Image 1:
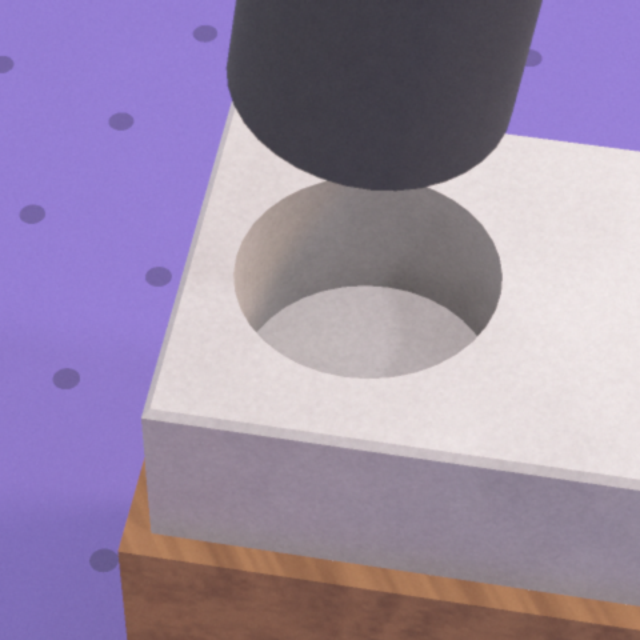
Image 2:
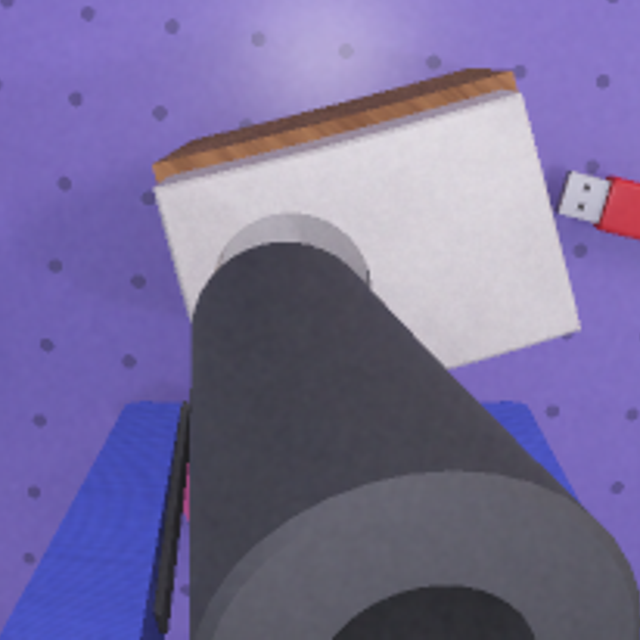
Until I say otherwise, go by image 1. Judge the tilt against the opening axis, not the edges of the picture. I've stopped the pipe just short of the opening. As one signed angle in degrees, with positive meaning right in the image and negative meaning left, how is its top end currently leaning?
7.5°
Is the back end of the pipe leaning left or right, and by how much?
Right, 7.5°
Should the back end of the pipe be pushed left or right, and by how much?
Left, 7.5°
